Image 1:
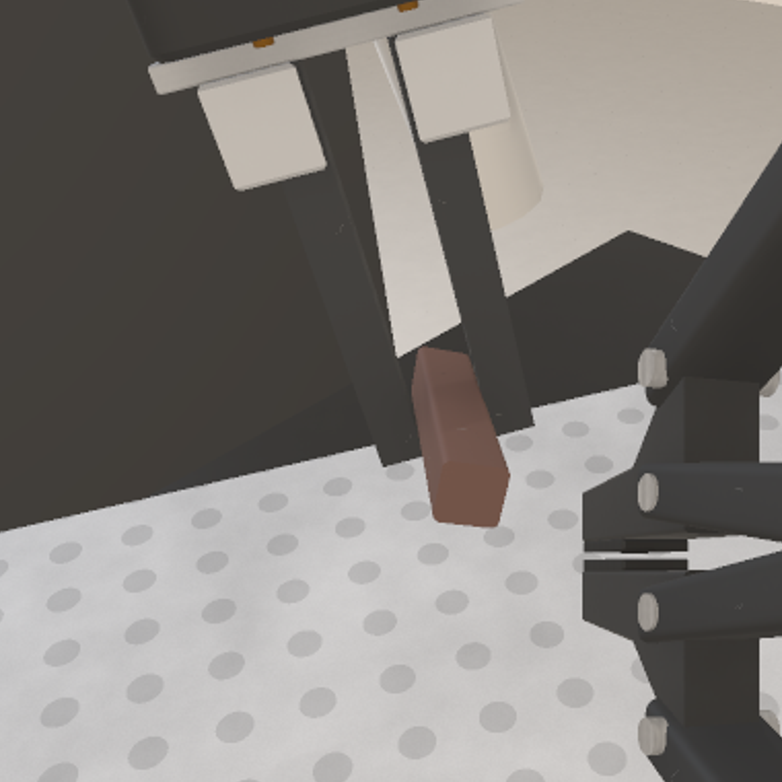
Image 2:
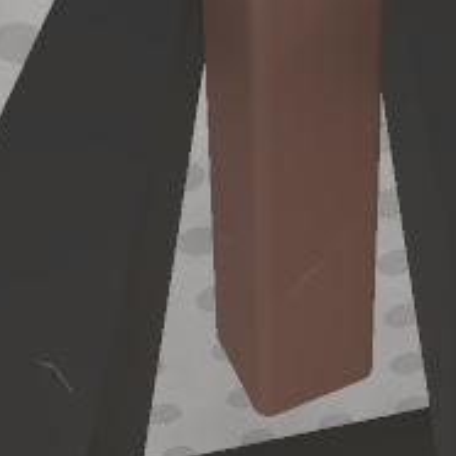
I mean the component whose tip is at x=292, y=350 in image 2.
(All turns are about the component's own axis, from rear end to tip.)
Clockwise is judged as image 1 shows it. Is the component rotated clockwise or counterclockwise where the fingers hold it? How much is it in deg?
clockwise, 26°

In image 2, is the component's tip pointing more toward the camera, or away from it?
away

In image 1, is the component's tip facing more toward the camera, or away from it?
toward

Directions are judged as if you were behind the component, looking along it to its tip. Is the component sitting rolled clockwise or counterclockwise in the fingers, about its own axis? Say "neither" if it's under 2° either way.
counterclockwise
